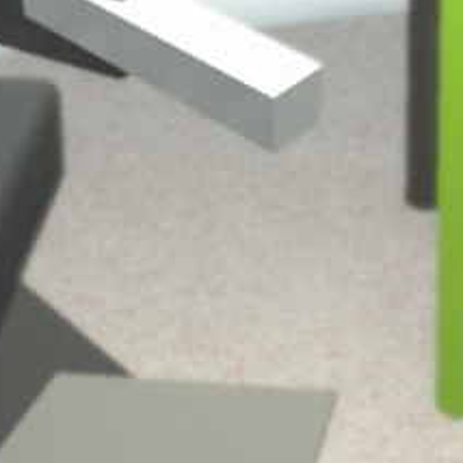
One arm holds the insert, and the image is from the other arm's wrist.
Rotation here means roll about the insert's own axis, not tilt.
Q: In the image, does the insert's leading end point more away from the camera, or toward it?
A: toward

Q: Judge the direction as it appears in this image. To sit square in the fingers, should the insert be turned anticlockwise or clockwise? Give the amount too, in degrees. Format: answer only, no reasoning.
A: 3° clockwise
